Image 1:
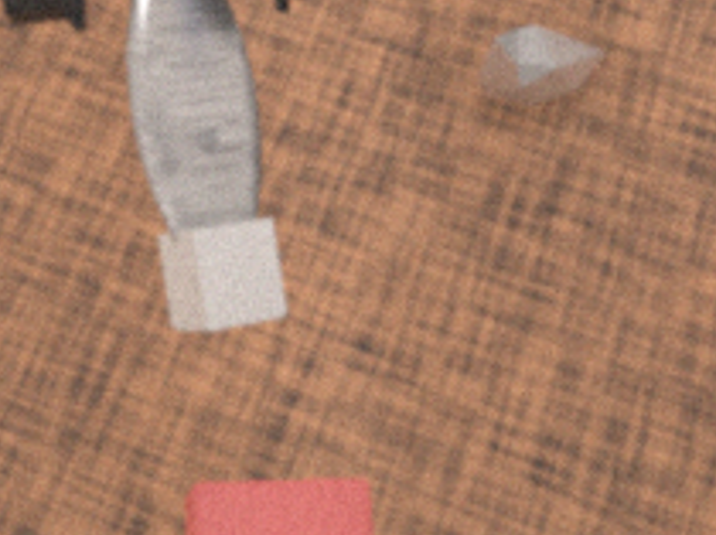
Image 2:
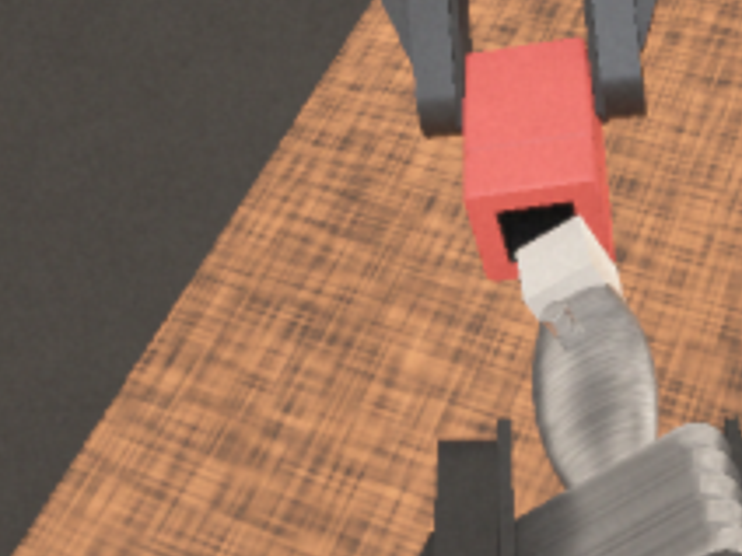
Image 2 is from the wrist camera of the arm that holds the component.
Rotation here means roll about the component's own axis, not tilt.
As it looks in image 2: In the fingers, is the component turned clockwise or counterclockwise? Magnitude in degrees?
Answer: Counterclockwise, 32 degrees

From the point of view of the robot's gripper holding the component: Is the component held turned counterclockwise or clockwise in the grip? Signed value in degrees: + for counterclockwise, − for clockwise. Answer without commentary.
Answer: +32

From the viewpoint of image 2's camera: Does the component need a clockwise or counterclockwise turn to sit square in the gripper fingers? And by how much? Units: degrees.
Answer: Clockwise, 32 degrees
